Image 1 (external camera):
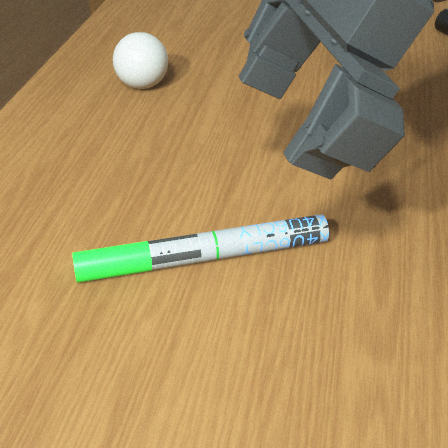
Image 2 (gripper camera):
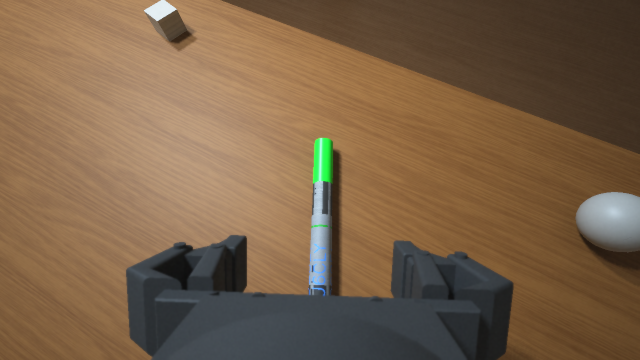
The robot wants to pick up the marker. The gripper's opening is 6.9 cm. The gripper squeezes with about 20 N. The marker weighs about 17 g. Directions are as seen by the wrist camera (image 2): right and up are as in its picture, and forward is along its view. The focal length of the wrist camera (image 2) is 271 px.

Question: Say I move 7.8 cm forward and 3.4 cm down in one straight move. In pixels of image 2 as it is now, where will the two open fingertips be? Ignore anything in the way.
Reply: (274, 274) and (365, 277)

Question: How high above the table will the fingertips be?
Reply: -0.5 cm

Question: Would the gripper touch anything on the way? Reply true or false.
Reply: true

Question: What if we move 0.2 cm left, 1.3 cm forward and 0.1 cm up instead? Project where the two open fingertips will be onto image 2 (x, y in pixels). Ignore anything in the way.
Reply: (250, 252) and (381, 257)

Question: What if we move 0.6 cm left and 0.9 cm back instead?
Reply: (228, 267) and (383, 273)
